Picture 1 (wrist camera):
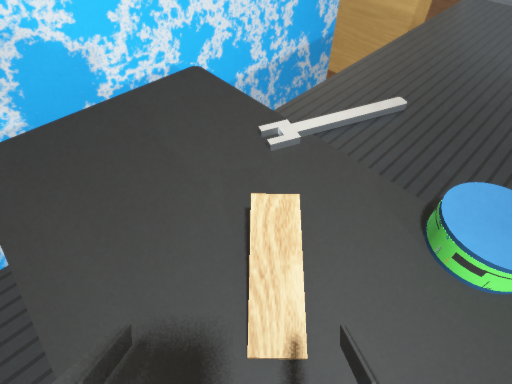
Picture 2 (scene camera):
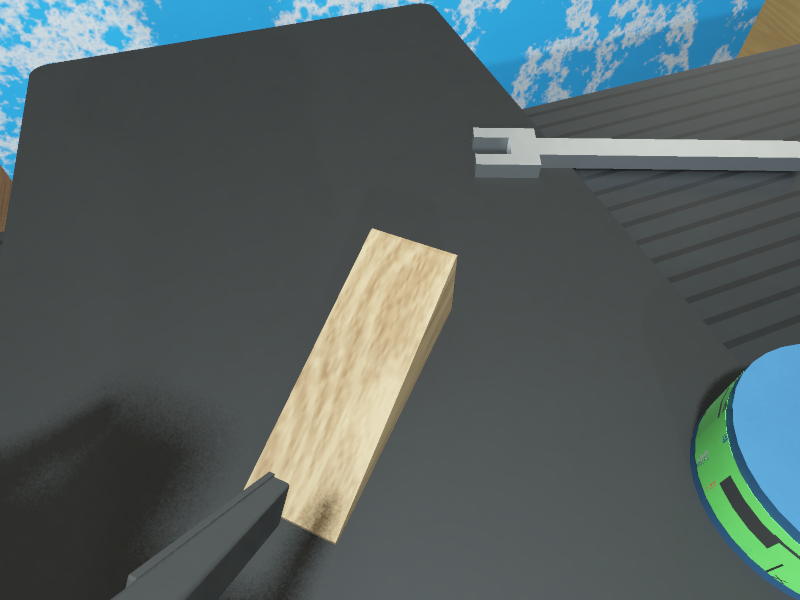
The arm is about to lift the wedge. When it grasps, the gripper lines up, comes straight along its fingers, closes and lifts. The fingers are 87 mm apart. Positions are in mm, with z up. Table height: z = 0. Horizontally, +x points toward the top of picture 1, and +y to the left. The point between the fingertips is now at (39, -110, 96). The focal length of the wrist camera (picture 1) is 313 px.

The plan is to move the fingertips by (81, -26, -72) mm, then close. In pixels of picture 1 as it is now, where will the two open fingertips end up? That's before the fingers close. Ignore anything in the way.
(223, 252) and (337, 252)

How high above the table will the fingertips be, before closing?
24 mm

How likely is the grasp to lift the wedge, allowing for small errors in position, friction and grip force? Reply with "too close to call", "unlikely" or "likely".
too close to call
